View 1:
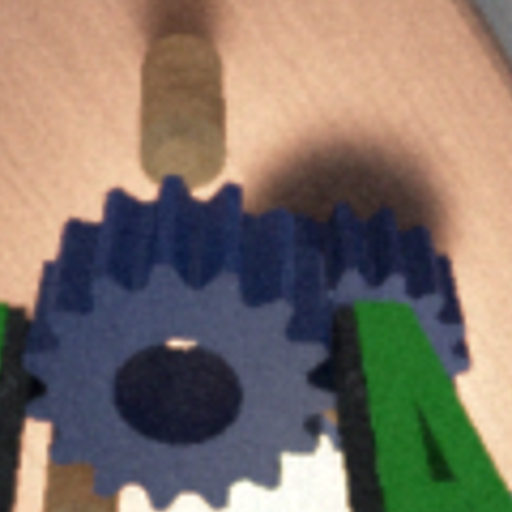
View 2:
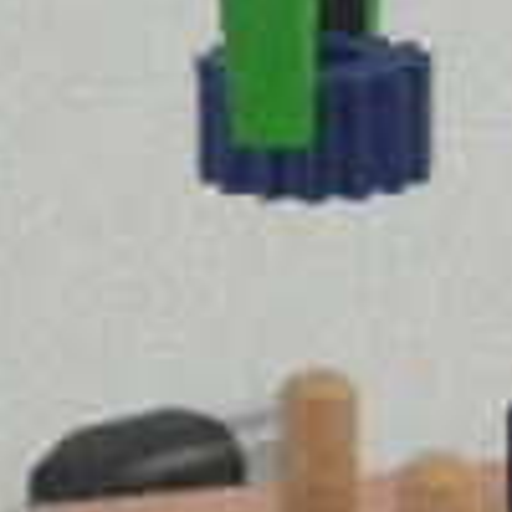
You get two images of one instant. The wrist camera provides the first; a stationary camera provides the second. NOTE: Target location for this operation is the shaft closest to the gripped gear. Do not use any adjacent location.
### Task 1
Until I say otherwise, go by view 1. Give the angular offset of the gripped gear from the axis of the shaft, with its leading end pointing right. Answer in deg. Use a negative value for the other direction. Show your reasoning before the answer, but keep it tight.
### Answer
Leading end at [185, 297]
10 mm back along its center line: [178, 382]
If it were straight, that would be at [185, 382]
The difference has a component of 6.9 px left
At about 13.95 px/mm, that's 6.9 / 13.95 = 0.5 mm
Its rear end leans asin(0.5 / 10) = 3° that way, so its leading end points right
So: 3
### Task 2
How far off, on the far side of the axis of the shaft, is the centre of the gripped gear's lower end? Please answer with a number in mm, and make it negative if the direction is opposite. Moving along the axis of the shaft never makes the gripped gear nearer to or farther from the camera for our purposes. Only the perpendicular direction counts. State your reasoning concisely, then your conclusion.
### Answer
View 1: leading end at [185, 297], shaft at [182, 163]
View 2: leading end at [315, 173], shaft at [318, 375]
Let g be the gap along the axis, d the offset away from view 1's camera, and s the offset to the right in view 1
s ≈ 0.2 mm
In view 1 it looks 10.3 mm out along the axis: 0.53 g + 0.85 d = 10.3
In view 2 it looks 19.2 mm out along the axis: 0.97 g - 0.05 d + 0.24 s = 19.2
Solving: g = 19.7 mm, d = -0.2 mm
So: -0.2
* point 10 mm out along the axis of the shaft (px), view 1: [182, 228]
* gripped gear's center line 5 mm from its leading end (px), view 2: [314, 122]
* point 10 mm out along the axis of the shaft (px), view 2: [318, 274]
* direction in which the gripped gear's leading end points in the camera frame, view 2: [0.01, 0.94, 0.34]
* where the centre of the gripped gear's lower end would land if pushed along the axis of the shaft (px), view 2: [315, 375]
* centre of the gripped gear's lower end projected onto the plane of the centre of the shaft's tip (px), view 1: [184, 159]
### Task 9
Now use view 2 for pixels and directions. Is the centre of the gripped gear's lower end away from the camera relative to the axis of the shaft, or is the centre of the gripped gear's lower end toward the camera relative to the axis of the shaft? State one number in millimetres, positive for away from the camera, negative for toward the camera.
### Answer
0.2
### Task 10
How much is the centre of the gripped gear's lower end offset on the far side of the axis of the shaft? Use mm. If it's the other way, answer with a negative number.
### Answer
0.2
